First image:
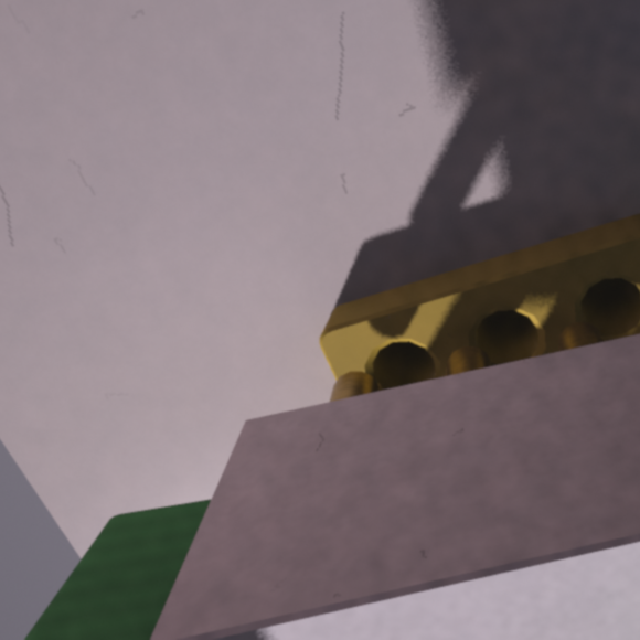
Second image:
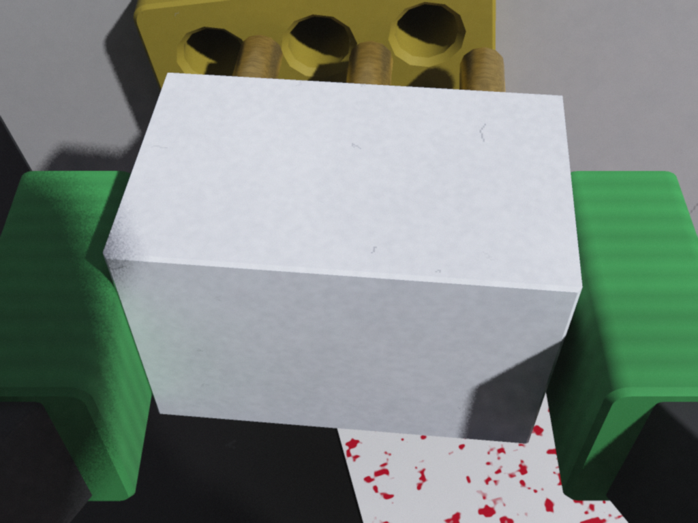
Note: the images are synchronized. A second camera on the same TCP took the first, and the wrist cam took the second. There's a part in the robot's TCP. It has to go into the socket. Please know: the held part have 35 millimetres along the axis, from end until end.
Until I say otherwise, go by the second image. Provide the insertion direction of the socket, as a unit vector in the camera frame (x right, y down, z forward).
[0.00, -0.77, 0.64]
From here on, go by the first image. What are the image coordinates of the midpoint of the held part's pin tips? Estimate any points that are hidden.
(480, 414)
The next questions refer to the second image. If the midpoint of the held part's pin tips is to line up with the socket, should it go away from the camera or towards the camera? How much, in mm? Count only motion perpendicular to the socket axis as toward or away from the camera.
Away, 0.6 mm
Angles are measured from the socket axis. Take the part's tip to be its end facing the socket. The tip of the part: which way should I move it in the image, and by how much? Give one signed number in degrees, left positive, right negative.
5°
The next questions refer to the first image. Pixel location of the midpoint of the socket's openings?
(524, 387)
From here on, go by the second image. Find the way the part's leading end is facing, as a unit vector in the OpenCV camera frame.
[0.09, -0.77, 0.63]
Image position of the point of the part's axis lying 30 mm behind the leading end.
(345, 315)
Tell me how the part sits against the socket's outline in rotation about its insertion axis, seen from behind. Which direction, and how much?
Clockwise, 7 degrees
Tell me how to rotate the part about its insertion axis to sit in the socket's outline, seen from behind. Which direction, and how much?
Counterclockwise, 7 degrees
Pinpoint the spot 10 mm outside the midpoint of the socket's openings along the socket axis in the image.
(325, 148)
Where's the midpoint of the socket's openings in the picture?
(327, 89)
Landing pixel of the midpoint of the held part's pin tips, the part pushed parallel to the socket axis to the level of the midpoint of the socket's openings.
(369, 85)
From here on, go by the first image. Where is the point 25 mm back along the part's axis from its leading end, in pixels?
(496, 601)
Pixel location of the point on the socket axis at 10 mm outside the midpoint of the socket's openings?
(525, 443)
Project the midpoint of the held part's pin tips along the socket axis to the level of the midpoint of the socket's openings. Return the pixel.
(481, 398)
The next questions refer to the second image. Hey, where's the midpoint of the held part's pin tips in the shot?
(369, 102)
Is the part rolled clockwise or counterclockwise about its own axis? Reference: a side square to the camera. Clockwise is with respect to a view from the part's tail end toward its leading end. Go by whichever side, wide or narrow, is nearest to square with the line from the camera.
Counterclockwise
